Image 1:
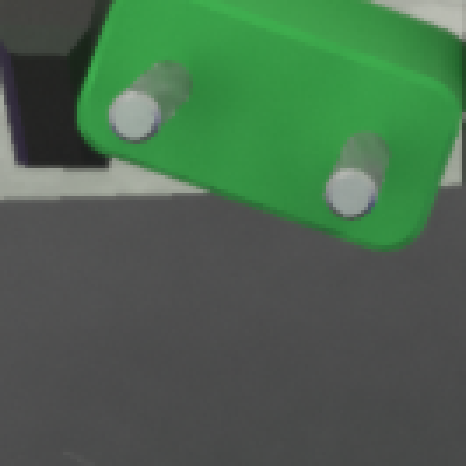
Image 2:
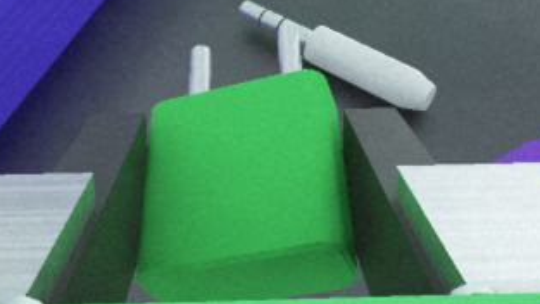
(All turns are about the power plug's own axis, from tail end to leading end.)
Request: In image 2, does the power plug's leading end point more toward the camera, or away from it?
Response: Away
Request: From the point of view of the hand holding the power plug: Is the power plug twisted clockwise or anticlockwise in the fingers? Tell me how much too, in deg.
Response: Anticlockwise, 18°
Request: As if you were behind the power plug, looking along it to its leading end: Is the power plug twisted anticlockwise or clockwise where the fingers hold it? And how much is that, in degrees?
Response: Anticlockwise, 18°
